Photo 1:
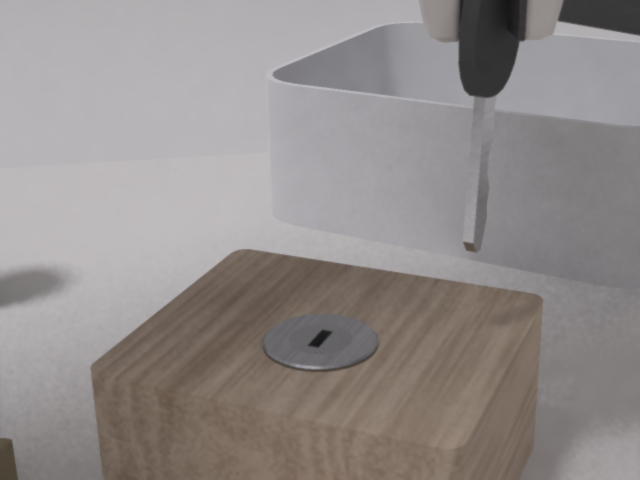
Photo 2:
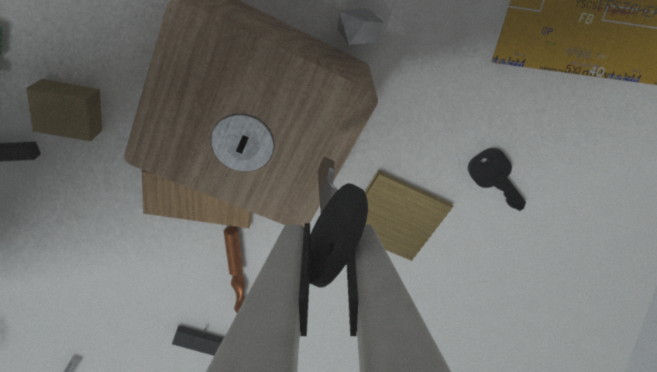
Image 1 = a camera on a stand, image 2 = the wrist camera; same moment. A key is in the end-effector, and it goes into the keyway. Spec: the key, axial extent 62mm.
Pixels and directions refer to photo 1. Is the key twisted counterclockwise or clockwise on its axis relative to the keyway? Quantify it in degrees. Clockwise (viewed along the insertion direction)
5° clockwise
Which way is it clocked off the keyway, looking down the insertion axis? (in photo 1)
Clockwise
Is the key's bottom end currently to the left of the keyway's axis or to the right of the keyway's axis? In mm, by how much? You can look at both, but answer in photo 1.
33.0 mm right
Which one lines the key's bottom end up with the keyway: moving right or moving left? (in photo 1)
Left
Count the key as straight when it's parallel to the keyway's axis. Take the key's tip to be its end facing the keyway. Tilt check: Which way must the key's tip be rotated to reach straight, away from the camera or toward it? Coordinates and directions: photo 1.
The tip must be rotated 3° away from the camera.
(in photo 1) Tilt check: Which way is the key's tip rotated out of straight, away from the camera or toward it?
The tip is rotated 3° toward the camera.
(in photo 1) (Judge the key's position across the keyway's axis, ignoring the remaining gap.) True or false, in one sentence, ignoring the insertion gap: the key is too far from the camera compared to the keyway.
True, it is too far from the camera.
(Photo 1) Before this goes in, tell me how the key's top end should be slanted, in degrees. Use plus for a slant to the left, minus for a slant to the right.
+3°
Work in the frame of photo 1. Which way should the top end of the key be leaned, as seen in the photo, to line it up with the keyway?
Left
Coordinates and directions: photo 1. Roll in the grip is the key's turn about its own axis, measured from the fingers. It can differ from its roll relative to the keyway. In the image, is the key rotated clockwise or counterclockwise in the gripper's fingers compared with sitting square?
clockwise
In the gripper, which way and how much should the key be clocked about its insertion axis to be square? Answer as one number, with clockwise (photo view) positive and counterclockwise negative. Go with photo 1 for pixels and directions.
-31°
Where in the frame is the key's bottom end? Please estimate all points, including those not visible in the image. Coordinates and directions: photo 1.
[473, 250]
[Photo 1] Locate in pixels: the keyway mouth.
[320, 338]
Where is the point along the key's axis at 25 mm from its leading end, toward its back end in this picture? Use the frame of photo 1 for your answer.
[482, 137]
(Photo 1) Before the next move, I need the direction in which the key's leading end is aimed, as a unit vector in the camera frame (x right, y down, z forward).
[-0.03, 0.94, 0.34]
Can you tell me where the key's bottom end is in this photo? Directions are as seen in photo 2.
[325, 160]
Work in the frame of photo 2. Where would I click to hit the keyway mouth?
[242, 144]
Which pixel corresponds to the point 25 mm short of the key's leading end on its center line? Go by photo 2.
[329, 193]
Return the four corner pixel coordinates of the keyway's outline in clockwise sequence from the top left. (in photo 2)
[242, 134], [249, 137], [241, 154], [235, 151]
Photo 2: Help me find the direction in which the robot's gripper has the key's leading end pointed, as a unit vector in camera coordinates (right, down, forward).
[-0.05, -0.46, 0.88]
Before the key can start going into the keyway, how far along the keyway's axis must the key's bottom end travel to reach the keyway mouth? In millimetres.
18.7 mm
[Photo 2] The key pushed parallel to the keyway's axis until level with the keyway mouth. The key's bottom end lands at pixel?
[326, 138]
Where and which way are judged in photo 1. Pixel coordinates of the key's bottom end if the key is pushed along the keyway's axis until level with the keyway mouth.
[470, 327]
